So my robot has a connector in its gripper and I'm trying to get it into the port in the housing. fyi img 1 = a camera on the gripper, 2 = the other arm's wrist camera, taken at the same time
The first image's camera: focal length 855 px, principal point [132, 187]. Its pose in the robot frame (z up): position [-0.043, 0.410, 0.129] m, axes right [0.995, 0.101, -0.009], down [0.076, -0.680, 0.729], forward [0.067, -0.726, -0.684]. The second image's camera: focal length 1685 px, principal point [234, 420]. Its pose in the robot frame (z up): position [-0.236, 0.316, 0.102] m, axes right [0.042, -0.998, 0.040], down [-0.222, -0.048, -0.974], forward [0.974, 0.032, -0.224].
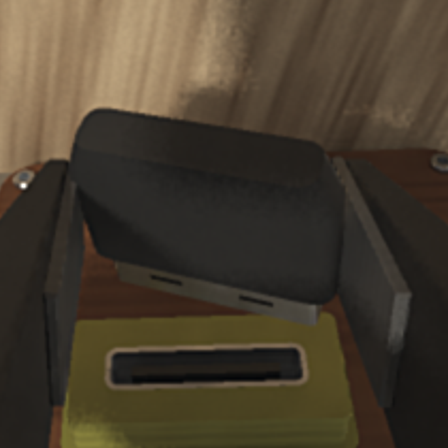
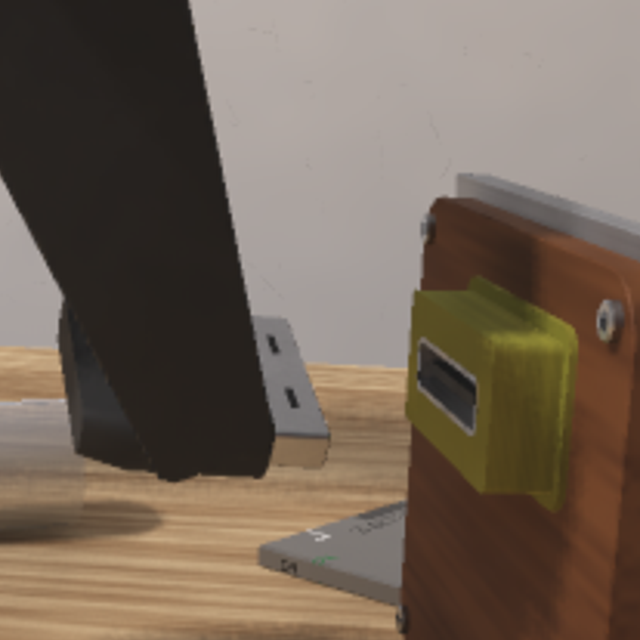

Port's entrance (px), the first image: [205, 366]

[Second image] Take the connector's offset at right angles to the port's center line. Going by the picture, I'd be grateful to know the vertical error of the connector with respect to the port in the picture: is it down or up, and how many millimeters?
Down, 1 mm

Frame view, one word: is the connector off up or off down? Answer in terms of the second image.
down
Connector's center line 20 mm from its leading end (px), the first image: [204, 202]
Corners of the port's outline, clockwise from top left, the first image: [110, 352], [299, 347], [304, 380], [109, 385]
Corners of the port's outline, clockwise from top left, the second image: [420, 340], [477, 384], [473, 432], [417, 382]
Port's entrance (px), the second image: [445, 383]
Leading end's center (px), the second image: [304, 390]
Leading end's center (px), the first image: [218, 287]

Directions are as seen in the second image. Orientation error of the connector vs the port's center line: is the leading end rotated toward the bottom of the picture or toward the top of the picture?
Down

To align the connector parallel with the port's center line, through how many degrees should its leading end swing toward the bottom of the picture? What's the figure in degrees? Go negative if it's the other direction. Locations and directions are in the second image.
-3
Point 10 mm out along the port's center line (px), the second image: [369, 382]

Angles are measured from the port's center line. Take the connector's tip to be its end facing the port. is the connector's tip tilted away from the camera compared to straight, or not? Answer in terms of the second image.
yes
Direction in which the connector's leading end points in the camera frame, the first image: [0.16, 0.62, 0.77]

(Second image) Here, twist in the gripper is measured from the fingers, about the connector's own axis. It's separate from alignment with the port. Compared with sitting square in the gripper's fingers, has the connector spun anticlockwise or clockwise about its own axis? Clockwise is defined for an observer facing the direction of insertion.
Clockwise

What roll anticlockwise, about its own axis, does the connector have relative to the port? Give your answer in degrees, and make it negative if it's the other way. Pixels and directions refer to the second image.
-21

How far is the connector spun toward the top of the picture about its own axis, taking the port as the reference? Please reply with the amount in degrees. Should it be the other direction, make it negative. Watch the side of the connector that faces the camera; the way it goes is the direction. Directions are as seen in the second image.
-21
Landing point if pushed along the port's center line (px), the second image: [441, 391]
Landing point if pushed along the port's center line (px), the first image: [217, 357]

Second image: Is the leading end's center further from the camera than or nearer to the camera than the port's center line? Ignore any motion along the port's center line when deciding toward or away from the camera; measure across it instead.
Further

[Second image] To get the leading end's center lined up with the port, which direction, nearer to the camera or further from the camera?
Nearer
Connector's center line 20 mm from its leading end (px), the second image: [153, 379]

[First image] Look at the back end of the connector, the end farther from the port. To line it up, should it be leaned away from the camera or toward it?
Away

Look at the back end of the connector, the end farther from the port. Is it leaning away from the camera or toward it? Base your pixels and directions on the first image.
Toward it

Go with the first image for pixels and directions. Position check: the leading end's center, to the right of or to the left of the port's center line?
Right
